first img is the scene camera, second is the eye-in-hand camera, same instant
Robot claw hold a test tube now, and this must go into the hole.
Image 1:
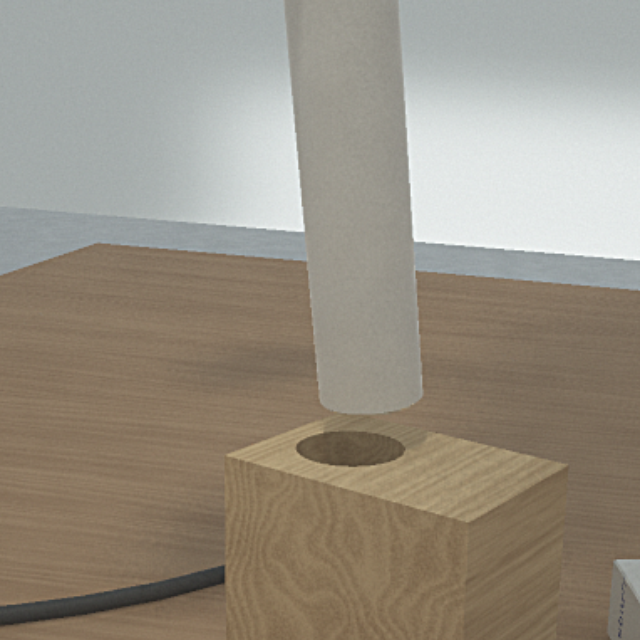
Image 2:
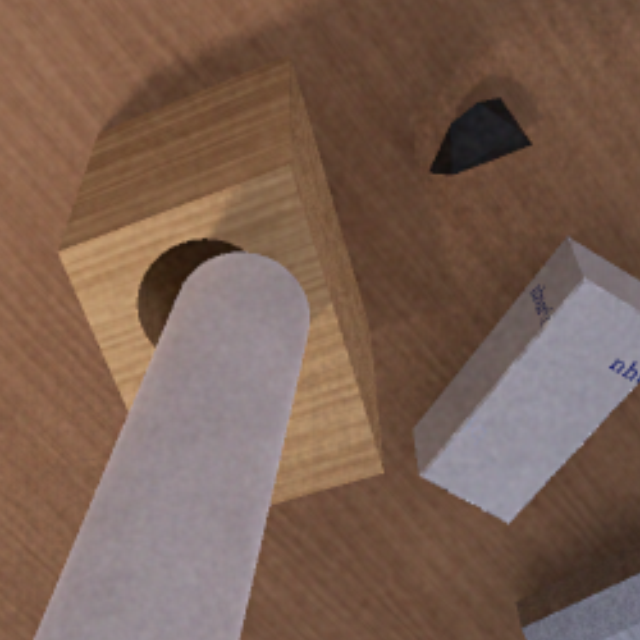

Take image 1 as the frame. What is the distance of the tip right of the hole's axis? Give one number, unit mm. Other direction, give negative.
5
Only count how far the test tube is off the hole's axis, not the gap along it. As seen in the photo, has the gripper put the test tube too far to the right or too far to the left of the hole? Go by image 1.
It has put it too far to the right.
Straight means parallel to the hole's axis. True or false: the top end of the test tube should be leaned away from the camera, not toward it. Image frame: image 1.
True
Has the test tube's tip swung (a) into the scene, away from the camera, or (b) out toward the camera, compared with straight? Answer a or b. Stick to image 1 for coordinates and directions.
a
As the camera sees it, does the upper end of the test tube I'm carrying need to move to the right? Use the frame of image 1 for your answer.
Yes
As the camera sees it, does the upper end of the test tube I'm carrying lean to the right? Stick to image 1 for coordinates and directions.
No
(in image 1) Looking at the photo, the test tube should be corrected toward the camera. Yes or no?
Yes
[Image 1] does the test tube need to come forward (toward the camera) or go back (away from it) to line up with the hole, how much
forward, 6 mm
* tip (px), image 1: (371, 400)
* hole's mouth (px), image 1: (350, 448)
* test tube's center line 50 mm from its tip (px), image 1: (355, 185)
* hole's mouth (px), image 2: (204, 305)
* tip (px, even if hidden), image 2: (242, 317)
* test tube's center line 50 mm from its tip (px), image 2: (195, 462)
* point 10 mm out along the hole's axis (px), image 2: (201, 330)
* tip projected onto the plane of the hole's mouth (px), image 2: (244, 293)
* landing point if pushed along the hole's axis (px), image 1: (370, 440)
